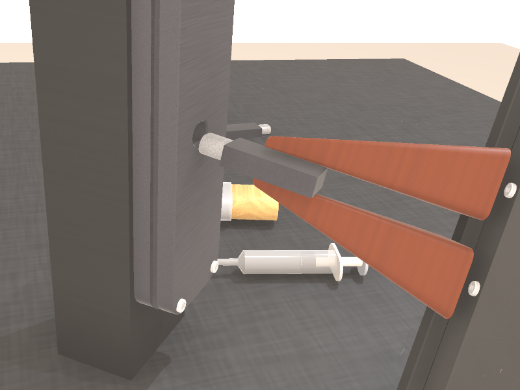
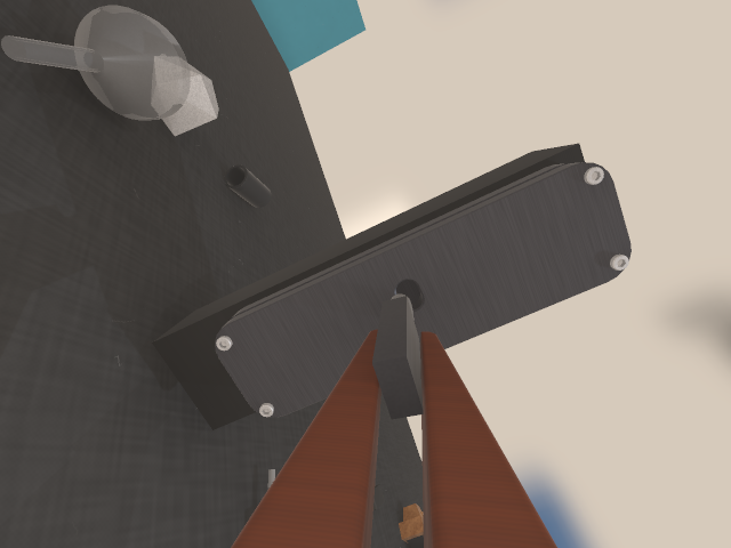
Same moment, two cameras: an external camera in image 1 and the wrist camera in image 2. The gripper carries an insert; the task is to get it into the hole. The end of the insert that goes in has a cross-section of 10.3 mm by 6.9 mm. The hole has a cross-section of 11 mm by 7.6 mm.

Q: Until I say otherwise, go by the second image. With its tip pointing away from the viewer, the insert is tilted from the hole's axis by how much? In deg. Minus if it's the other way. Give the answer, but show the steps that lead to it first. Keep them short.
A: If it were straight, the insert would be seen about 22° from end-on
It's seen about 24° from end-on
Its back end leans 24 - 22 = 2° away from the viewer, so its tip points toward the viewer
=> -2
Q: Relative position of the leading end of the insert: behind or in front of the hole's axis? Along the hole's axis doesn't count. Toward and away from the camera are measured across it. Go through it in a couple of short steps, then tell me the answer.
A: The second image: tip at [401, 307], hole at [409, 295]
The first image: tip at [205, 142], hole at [200, 133]
Let g be the gap along the axis, d the offset away from the second image's camera, and s the offset to the right in the second image
s ≈ -3.6 mm
In the second image it looks 2.9 mm out along the axis: 0.35 g + 0.94 d + 0.04 s = 2.9
In the first image it looks 2.2 mm out along the axis: 0.92 g + 0.38 d - 0.1 s = 2.2
Solving: g = 0.8 mm, d = 2.9 mm
=> behind
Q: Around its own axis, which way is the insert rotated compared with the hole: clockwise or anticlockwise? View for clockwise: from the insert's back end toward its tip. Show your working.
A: Across its tip, its midline runs from [392, 309] to [411, 305]
Matched to the hole, that would run from [392, 311] to [410, 304]
So it's rolled about 8° clockwise
=> clockwise
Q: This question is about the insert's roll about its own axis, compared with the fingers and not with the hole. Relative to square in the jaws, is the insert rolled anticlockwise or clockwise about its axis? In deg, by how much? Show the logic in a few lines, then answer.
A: Across its tip, its midline runs from [392, 309] to [411, 305]
Square in the fingers, that would run from [391, 307] to [411, 308]
So it's rolled about 17° anticlockwise
=> anticlockwise, 17 degrees
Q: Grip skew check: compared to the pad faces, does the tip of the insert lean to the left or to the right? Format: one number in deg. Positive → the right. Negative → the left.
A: 0
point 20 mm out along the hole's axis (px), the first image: [254, 145]
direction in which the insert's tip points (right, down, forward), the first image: [-0.91, -0.33, 0.24]
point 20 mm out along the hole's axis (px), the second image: [417, 319]
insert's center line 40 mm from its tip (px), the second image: [398, 381]
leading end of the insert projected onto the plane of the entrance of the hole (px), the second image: [401, 306]
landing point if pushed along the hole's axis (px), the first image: [203, 142]
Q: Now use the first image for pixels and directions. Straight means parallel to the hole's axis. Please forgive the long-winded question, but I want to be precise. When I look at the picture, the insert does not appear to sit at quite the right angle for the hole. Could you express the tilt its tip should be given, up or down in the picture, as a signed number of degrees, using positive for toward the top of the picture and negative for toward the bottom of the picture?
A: -6°
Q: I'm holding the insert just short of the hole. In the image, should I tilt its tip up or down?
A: Down
